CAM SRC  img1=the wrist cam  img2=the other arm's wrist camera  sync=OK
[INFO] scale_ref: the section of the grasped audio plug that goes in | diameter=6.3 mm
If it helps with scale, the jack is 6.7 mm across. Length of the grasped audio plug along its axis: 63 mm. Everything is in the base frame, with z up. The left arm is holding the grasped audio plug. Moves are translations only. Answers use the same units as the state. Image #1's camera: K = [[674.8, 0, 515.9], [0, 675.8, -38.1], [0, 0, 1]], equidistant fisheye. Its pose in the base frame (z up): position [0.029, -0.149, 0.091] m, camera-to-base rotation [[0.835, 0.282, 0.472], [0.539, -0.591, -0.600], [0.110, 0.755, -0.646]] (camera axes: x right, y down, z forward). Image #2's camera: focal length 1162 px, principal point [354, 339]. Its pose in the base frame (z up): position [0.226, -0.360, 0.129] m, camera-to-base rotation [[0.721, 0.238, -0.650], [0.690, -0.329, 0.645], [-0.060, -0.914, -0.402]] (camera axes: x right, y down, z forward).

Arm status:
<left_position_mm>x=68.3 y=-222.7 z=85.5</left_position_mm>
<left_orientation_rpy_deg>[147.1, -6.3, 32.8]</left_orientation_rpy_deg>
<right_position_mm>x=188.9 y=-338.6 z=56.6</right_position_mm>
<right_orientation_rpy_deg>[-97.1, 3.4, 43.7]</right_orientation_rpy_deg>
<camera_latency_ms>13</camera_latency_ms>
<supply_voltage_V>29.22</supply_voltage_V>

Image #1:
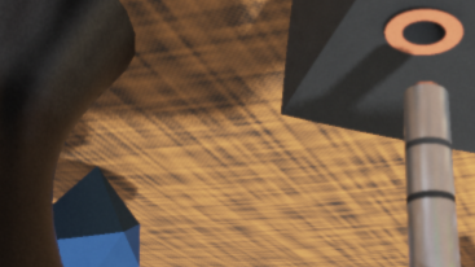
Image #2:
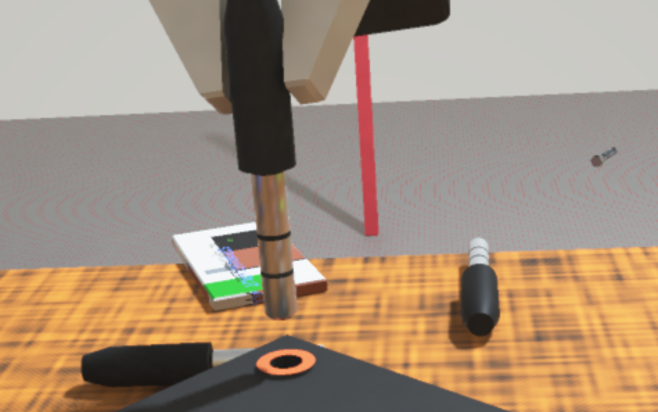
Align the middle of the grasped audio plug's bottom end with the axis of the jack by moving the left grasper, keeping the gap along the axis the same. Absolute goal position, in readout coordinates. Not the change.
x=68.4 y=-222.7 z=85.5
